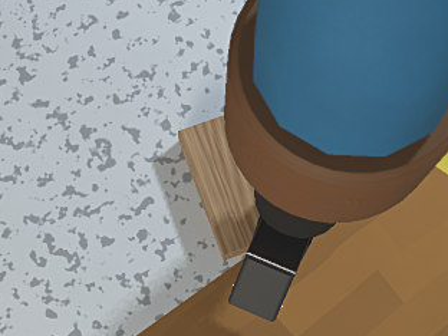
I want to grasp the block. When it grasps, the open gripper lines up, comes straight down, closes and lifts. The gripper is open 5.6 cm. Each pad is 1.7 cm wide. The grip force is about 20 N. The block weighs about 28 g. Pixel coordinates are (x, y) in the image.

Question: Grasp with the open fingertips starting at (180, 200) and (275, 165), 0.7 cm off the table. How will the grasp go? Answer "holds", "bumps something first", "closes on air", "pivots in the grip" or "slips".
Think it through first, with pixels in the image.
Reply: Way in: clear.
The fingers overlap it by 1.1 cm from their tips.
Width at the pads: 3.4 cm
Once gripped, the pads press on it head-on.
Weight: about 28 g
Center of mass: (230, 185), 0.2 cm horizontally from the middle of where it's gripped
The pads can hold that.
Answer: holds
